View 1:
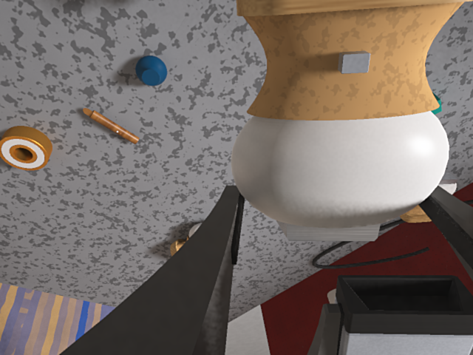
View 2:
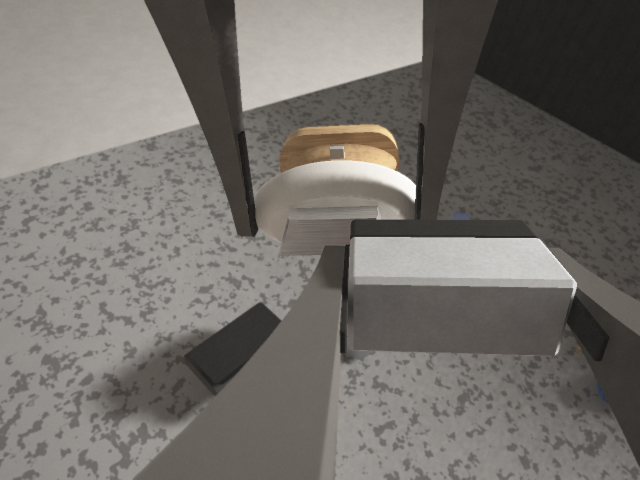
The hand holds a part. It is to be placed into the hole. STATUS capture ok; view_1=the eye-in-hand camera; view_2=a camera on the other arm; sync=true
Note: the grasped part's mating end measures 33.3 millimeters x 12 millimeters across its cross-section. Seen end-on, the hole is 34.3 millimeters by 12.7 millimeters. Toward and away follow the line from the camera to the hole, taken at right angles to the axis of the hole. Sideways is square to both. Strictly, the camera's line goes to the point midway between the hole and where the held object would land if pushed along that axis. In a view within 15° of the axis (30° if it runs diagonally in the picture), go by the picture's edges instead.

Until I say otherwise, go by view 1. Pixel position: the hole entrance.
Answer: (406, 293)
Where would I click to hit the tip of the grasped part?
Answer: (327, 228)
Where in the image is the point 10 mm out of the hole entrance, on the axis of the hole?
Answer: (412, 267)
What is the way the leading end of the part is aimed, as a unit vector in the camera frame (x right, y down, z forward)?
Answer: [0.07, 0.86, 0.51]
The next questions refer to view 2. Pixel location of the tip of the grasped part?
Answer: (333, 237)
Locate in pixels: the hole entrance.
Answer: (433, 252)
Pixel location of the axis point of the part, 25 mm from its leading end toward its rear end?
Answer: (336, 201)
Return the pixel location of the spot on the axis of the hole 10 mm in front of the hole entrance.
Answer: (427, 234)
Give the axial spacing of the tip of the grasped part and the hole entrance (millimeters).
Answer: 20.1 mm
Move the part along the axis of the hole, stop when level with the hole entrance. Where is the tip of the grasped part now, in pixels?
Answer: (329, 272)
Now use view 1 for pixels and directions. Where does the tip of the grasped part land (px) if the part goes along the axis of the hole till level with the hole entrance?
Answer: (322, 279)
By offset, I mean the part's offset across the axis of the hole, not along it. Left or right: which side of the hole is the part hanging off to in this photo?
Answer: left
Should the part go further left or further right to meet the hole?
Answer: right
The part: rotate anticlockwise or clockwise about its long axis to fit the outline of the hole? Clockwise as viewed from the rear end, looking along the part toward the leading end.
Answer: anticlockwise
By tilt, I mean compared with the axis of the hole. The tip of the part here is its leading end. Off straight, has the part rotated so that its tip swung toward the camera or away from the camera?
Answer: Away from the camera
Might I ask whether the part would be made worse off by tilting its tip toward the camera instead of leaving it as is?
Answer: No
